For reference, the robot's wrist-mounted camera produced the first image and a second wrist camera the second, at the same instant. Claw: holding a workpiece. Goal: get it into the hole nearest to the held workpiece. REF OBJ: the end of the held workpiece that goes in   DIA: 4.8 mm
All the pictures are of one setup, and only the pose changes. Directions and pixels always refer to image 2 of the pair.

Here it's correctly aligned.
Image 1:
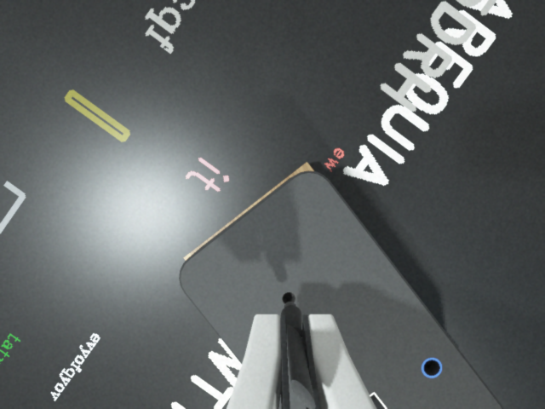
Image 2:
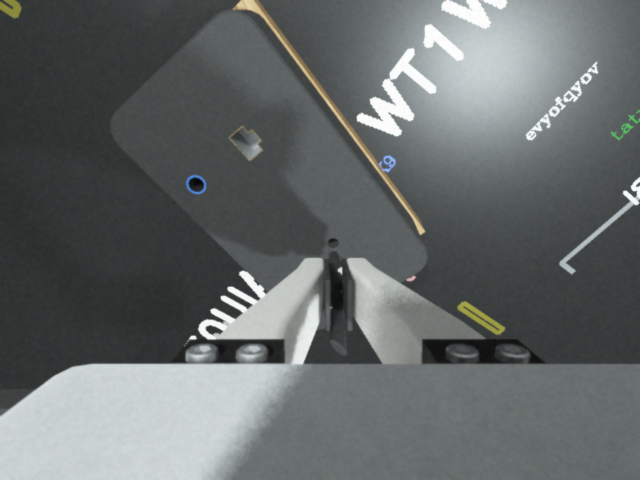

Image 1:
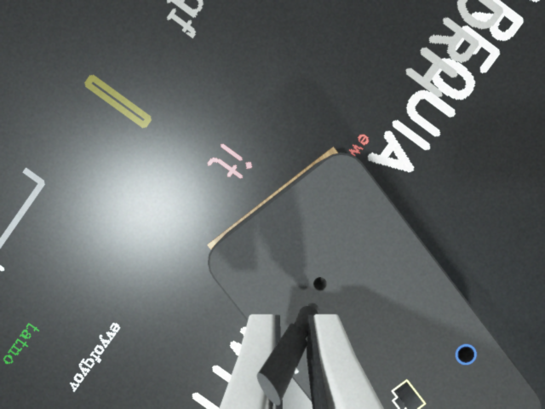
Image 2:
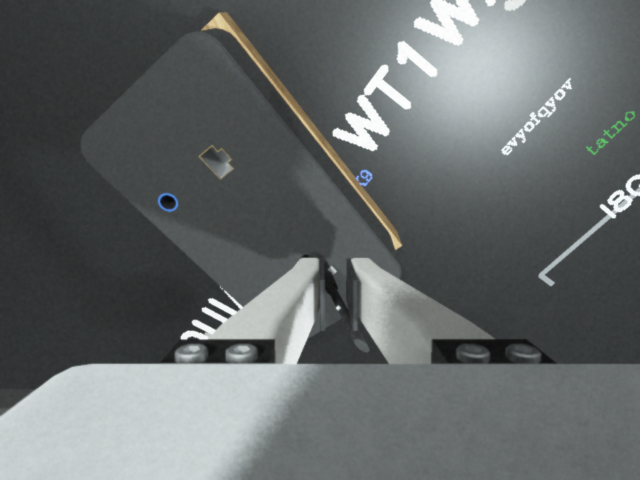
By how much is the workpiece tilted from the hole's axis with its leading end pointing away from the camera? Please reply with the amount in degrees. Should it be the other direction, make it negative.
0.0

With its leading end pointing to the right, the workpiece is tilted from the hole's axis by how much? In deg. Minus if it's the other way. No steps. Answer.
-16.1

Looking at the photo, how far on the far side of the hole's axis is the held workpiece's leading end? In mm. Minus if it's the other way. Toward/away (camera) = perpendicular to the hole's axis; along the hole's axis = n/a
-7.5

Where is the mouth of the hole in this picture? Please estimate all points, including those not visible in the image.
(306, 259)

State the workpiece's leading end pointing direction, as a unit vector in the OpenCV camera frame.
[-0.28, -0.47, 0.84]

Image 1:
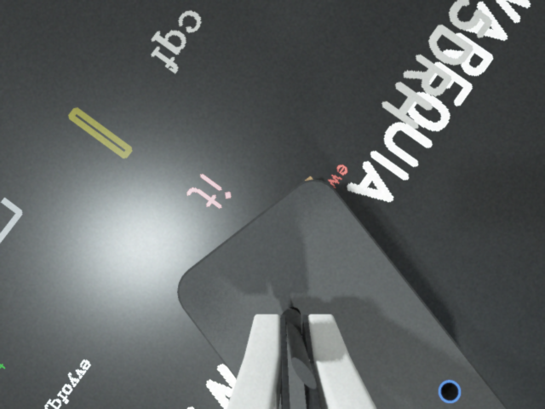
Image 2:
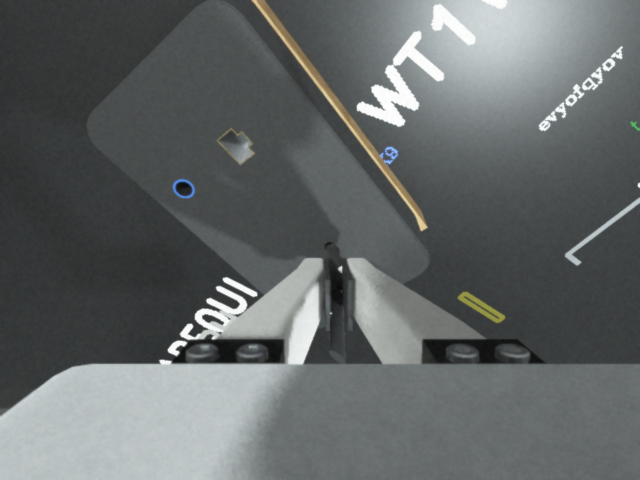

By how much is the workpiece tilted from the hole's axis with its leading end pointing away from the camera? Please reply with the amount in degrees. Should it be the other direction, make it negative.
-0.9

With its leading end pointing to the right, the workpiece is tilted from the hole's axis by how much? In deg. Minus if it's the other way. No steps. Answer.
+0.4

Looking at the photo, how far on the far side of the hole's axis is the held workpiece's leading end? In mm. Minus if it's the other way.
+0.4

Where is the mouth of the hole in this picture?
(330, 247)

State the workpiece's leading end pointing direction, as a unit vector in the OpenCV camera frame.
[0.01, -0.58, 0.81]

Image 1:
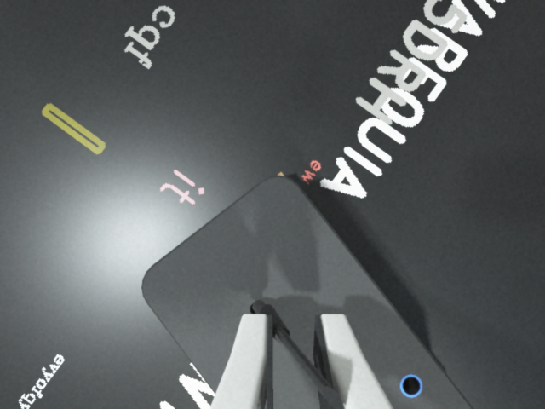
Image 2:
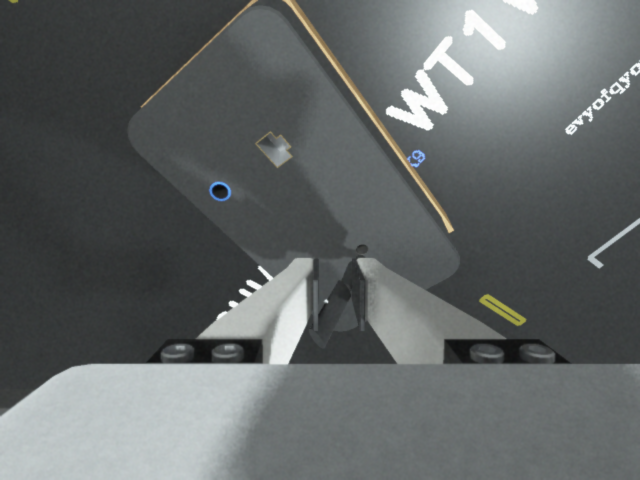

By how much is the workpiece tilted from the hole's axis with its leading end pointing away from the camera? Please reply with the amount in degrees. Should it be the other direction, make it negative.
+12.0

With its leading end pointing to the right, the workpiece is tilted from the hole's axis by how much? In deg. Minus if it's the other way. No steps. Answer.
+17.4

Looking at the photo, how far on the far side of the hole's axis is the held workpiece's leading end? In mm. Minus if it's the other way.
+2.2

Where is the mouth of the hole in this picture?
(362, 249)

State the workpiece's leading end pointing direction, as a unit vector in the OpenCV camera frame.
[0.33, -0.40, 0.86]

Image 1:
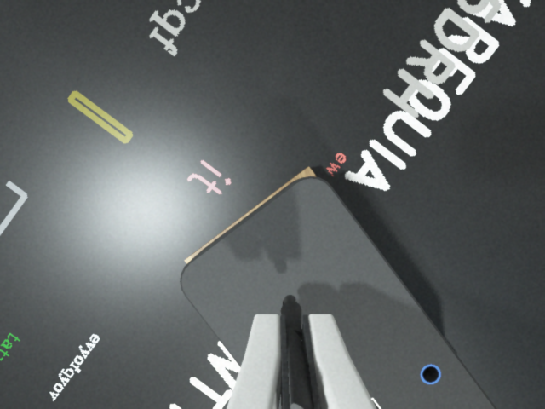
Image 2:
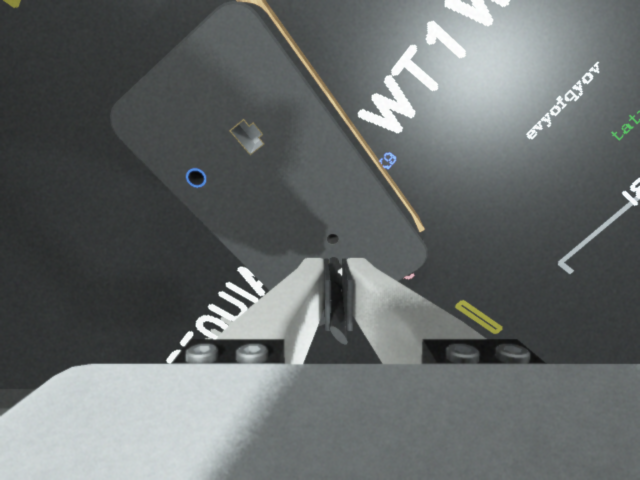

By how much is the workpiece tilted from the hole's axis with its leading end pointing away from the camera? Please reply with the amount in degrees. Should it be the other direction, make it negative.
+7.9

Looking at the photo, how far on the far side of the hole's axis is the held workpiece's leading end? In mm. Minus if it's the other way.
+5.0

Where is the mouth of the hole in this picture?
(332, 239)

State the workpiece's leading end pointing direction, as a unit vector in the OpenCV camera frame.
[0.00, -0.35, 0.94]
